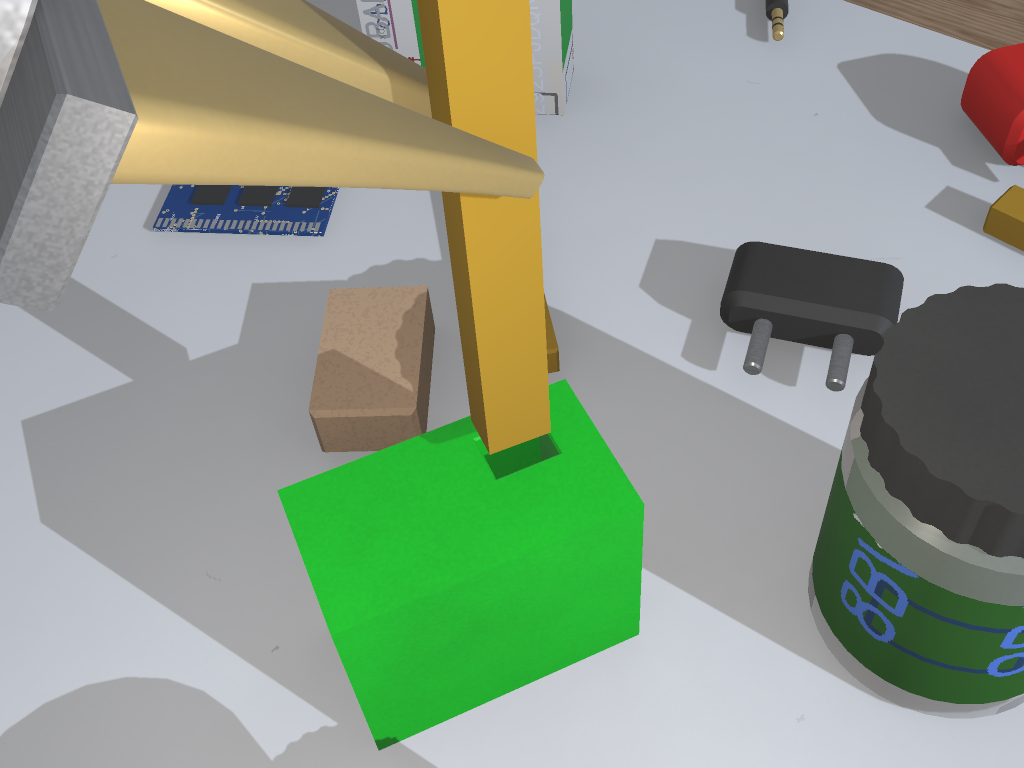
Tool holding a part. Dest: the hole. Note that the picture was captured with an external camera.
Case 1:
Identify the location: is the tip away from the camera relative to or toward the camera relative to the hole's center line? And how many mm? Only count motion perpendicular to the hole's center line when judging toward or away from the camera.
toward, 0.3 mm
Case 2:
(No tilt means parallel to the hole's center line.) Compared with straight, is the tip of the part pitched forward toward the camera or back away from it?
The tip is pitched forward toward the camera.
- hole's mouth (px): (517, 445)
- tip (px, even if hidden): (510, 429)
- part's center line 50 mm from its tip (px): (490, 203)
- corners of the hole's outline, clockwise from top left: (475, 439), (537, 415), (559, 452), (496, 477)
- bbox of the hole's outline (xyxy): [475, 415, 559, 477]
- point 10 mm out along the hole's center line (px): (513, 411)
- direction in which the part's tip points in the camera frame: [0.06, 0.67, 0.74]
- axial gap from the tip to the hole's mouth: 5.5 mm
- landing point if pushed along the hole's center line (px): (513, 447)
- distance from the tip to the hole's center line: 0.8 mm
